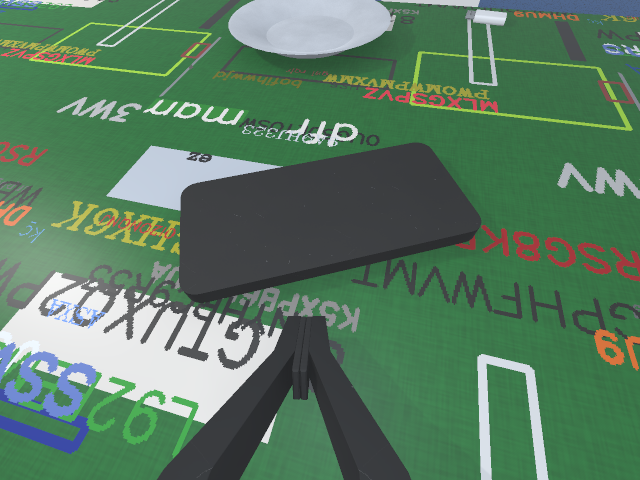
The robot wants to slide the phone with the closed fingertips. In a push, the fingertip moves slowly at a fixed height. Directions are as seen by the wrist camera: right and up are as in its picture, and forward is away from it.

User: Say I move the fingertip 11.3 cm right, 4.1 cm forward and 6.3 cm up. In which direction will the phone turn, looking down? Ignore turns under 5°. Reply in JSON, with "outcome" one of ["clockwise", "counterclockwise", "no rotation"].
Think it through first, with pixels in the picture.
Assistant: The push goes from [306, 328] to [502, 199].
In the picture, it goes mostly right.
The center of mass is at [324, 210].
The push's line passes below the center of mass.
Pushing right, below the center of mass, turns it counterclockwise.
Answer: {"outcome": "counterclockwise"}
